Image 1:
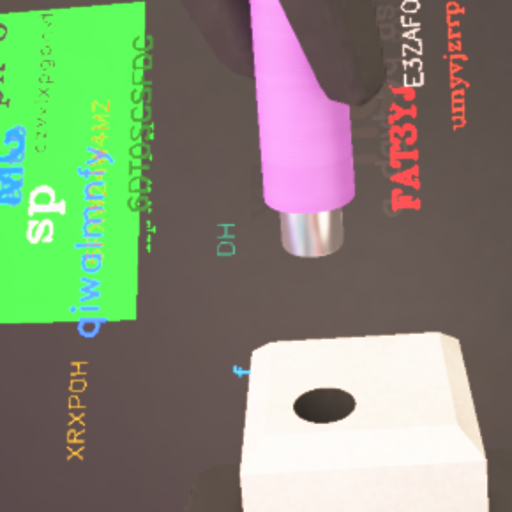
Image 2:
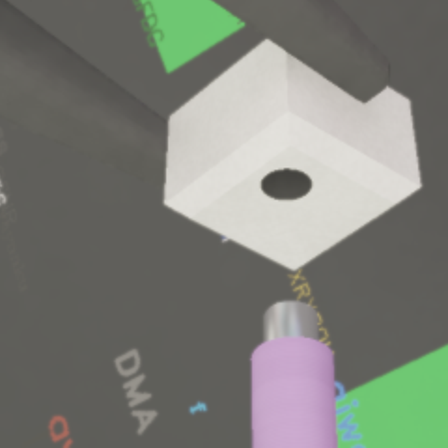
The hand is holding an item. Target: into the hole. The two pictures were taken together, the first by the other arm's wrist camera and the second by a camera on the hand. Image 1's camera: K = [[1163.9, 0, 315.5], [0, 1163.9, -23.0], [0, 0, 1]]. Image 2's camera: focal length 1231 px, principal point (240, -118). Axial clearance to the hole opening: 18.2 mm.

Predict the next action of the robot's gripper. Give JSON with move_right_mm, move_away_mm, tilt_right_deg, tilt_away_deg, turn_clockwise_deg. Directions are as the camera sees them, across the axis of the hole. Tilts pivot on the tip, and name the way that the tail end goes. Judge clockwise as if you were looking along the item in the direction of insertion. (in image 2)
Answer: {"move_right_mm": 0.0, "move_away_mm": 0.0, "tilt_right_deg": 0, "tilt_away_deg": 0, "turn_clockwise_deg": 0}
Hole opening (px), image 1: (324, 405)
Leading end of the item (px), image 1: (313, 243)
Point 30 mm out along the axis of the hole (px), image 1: (305, 133)
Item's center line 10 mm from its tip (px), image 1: (306, 150)
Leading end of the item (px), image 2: (290, 315)
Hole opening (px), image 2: (286, 184)
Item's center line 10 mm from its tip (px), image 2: (293, 399)
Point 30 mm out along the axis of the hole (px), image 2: (294, 415)
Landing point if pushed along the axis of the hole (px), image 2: (286, 184)
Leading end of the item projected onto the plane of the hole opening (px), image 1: (324, 405)
